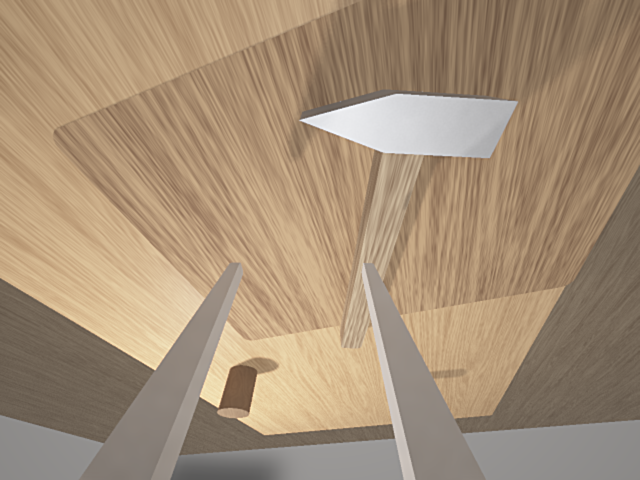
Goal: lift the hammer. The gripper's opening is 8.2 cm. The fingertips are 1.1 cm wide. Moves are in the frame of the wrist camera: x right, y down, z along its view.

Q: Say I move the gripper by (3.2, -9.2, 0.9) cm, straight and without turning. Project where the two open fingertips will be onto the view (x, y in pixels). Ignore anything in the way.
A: (290, 138) and (404, 139)

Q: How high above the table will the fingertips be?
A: -1.4 cm

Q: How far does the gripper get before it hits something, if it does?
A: About 4.3 cm

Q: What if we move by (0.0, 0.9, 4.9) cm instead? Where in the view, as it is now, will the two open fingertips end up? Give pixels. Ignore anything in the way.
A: (260, 270) and (352, 270)
